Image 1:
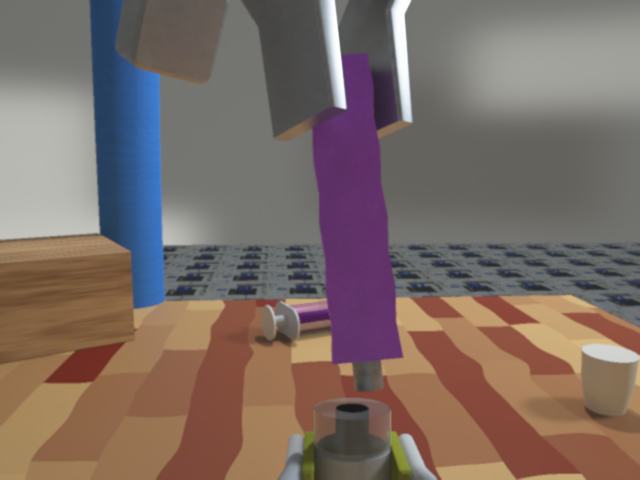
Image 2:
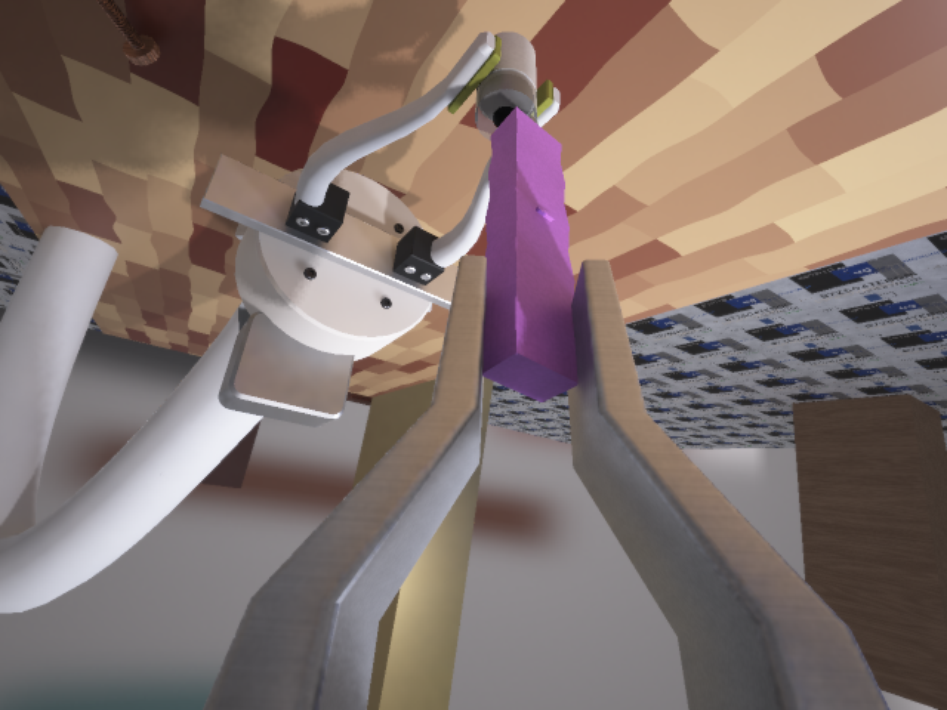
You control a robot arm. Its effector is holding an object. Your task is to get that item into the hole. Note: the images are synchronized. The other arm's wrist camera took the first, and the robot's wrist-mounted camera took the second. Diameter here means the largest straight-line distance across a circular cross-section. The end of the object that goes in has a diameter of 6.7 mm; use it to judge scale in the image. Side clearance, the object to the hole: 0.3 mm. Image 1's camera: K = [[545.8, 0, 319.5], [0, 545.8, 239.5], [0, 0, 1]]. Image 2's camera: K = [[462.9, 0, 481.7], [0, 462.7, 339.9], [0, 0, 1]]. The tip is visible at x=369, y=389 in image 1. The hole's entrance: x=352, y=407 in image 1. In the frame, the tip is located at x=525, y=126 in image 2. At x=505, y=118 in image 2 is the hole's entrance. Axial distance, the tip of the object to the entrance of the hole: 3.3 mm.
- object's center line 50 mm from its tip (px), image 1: x=347, y=175
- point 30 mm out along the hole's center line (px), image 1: x=352, y=272
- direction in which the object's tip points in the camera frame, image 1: [0.09, 0.99, -0.13]
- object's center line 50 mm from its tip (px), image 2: x=528, y=260
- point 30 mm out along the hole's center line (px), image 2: x=504, y=201
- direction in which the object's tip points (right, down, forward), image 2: [0.04, -0.82, 0.58]
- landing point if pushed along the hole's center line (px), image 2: x=525, y=118
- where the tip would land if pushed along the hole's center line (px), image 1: x=369, y=403

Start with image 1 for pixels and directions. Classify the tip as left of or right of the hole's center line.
right

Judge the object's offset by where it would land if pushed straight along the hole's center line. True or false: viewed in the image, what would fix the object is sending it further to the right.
False

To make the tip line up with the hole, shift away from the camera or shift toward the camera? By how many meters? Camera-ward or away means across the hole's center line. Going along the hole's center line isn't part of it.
toward, 0.0038 m

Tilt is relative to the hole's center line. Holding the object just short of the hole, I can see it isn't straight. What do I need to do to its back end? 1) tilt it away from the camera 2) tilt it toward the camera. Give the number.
2

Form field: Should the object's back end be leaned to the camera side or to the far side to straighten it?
The back end should be leaned 5.8° to the camera side.

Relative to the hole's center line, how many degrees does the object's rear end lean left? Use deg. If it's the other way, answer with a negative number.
+5.7

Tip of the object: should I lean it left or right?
Left.
